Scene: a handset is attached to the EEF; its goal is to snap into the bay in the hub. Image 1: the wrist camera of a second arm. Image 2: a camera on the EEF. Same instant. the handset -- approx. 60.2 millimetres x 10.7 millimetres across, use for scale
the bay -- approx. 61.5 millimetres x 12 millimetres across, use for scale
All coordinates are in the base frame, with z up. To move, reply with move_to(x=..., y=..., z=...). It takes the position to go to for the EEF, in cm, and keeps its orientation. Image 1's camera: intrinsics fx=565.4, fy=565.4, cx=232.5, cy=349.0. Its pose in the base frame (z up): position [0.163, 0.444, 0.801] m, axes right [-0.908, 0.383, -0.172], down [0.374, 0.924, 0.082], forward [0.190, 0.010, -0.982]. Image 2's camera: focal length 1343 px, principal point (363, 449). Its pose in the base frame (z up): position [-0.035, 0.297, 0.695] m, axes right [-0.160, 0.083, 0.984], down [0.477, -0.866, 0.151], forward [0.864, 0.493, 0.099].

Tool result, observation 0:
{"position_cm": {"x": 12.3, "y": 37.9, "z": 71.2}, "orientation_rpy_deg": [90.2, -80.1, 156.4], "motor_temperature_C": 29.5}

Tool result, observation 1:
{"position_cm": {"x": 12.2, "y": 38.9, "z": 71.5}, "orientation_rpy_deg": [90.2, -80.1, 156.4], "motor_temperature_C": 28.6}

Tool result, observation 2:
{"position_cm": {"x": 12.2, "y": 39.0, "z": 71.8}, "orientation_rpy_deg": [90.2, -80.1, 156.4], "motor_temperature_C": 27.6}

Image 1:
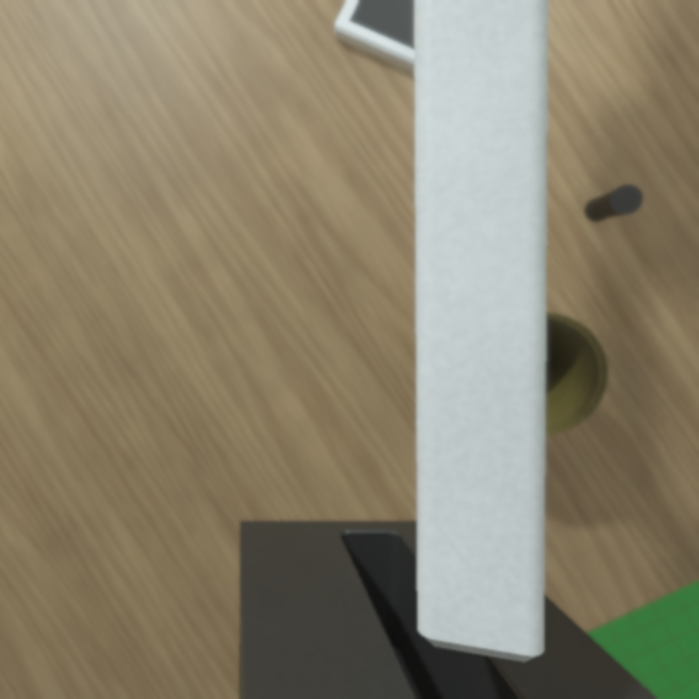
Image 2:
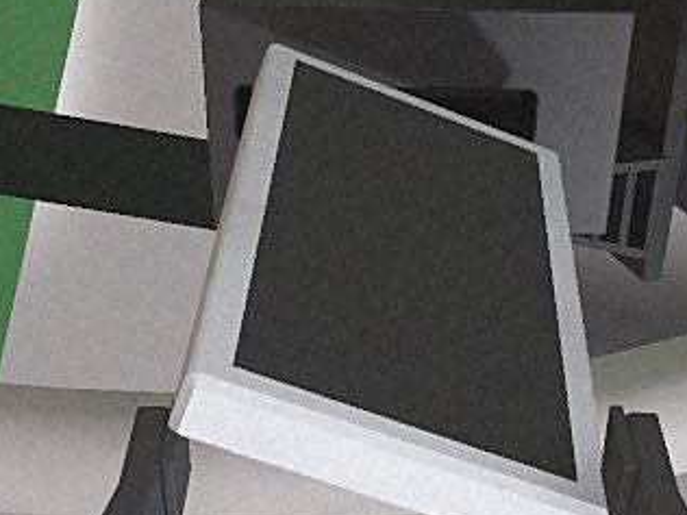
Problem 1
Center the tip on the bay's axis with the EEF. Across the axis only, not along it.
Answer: move_to(x=12.8, y=38.8, z=71.4)
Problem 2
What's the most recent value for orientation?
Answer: [90.2, -80.1, 156.4]
